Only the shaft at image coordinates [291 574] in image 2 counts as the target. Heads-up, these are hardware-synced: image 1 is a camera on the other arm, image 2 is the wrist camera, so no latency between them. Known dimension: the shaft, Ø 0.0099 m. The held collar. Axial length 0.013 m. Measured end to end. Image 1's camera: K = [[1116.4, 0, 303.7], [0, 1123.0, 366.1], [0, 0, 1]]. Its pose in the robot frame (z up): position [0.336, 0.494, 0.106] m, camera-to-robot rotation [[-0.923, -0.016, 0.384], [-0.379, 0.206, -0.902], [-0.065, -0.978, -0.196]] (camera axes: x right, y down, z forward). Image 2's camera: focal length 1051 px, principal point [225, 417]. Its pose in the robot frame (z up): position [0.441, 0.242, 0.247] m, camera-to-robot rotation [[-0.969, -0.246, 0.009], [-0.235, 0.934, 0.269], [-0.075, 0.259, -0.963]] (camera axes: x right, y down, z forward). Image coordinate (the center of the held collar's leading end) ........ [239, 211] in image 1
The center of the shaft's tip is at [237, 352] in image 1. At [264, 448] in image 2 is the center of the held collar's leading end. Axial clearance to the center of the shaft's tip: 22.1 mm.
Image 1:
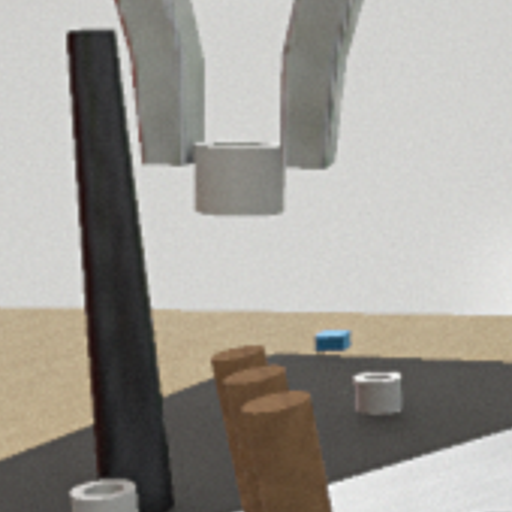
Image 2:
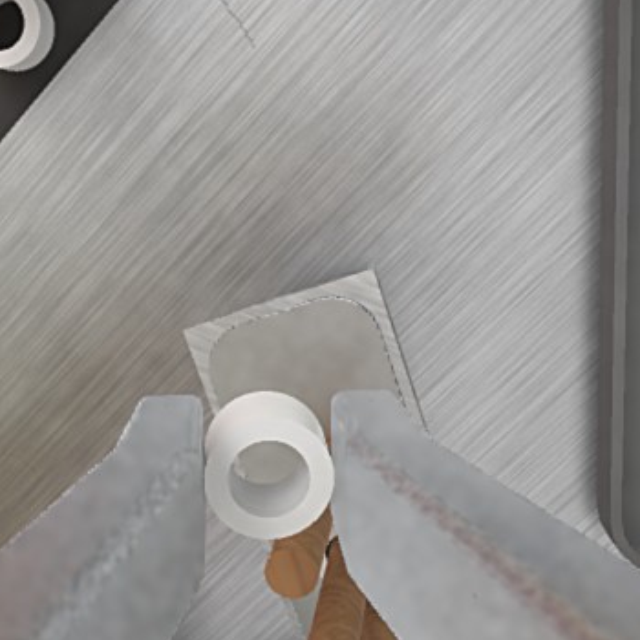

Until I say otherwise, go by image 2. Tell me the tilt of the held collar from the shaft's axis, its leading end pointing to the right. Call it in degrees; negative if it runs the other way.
-11
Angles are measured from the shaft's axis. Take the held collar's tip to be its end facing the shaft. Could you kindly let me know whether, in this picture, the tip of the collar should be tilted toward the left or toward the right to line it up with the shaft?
The tip should be tilted toward the right.
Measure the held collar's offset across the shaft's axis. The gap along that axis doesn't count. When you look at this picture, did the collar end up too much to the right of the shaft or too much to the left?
left
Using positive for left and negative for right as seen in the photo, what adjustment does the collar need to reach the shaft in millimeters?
-11.5 mm
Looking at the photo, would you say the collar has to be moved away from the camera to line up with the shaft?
Yes
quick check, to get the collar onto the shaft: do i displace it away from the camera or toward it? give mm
away from the camera, 29.5 mm
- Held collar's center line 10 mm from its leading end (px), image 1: [239, 161]
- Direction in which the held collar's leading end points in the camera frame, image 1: [-0.01, 0.97, 0.25]
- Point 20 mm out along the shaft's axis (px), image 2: [274, 627]
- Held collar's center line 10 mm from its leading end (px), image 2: [267, 471]
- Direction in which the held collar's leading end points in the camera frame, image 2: [-0.01, -0.30, 0.95]
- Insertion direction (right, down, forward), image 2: [0.19, -0.30, 0.94]
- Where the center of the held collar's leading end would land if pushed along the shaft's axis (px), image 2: [285, 407]
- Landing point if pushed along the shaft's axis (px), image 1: [261, 317]
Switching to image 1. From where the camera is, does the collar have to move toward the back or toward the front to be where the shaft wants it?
front
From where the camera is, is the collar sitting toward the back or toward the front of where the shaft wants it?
back
